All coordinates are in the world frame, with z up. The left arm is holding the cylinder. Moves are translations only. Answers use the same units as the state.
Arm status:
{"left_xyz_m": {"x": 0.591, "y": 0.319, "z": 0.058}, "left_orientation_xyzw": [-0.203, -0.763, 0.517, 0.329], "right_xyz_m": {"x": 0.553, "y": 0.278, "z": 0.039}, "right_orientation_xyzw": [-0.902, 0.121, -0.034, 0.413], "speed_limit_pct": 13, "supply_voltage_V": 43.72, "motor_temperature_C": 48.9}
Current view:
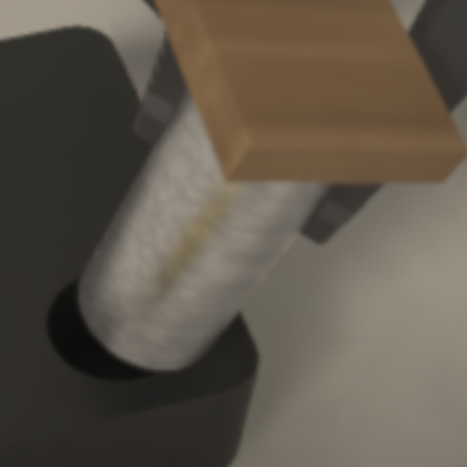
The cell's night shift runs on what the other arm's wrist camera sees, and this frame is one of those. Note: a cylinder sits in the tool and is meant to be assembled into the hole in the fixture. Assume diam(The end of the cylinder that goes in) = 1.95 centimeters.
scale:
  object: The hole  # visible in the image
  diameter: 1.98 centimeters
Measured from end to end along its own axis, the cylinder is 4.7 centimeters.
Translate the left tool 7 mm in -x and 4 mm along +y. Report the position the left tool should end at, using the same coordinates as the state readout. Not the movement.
{"x": 0.584, "y": 0.323, "z": 0.058}
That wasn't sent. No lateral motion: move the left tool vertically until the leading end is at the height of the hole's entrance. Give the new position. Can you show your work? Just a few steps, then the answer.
Now at {"x": 0.591, "y": 0.319, "z": 0.058}
Move by {"x": 0.000, "y": 0.000, "z": -0.008}
x: 0.591 + 0.000 = 0.591
y: 0.319 + 0.000 = 0.319
z: 0.058 - 0.008 = 0.050
Answer: {"x": 0.591, "y": 0.319, "z": 0.050}
